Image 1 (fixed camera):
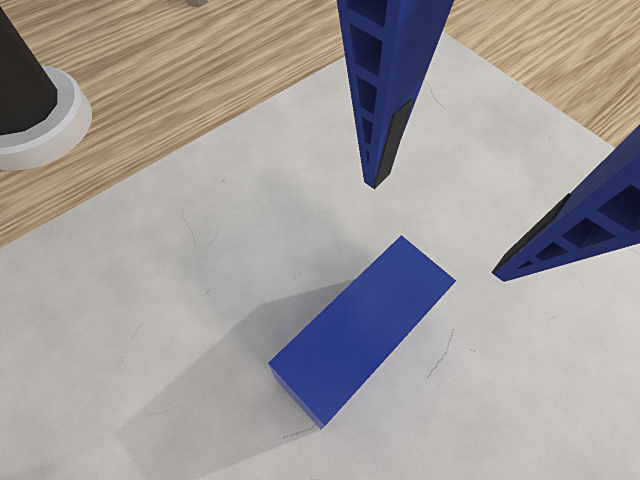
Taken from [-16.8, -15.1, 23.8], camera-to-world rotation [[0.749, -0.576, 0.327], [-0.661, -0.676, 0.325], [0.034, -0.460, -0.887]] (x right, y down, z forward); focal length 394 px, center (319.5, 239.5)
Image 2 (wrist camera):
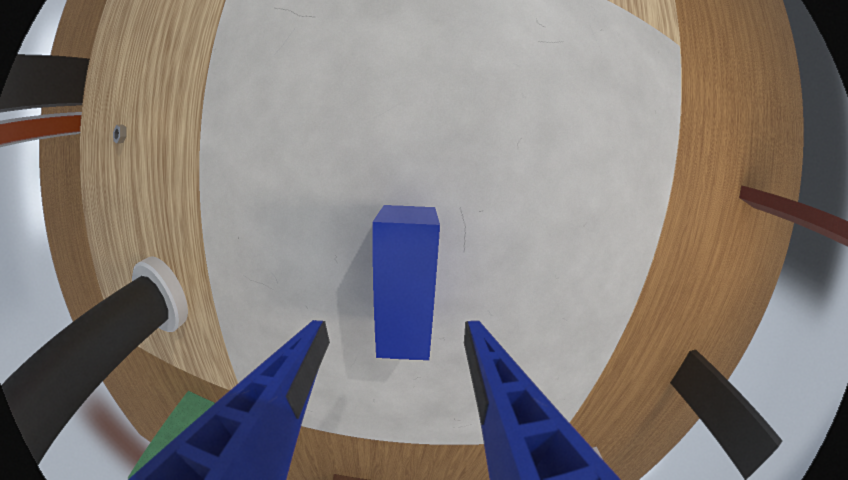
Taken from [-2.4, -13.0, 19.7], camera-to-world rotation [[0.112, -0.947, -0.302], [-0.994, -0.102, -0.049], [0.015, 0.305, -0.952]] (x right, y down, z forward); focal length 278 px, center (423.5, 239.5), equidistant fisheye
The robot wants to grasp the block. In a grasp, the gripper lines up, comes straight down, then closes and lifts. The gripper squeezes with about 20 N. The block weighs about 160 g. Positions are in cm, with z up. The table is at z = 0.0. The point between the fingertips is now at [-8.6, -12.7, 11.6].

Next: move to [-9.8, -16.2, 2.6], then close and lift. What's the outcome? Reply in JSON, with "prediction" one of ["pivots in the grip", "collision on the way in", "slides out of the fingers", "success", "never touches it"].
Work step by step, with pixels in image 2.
Open fingertips: [417, 272] and [490, 270]
Their height above the table: 2.6 cm
Way in: a finger hits the block at [416, 295].
Answer: {"prediction": "collision on the way in"}

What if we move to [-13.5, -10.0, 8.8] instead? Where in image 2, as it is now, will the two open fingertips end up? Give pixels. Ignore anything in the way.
[301, 362] and [388, 368]

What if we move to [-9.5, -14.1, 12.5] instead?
[360, 370] and [499, 366]

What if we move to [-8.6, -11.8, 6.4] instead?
[337, 271] and [431, 270]
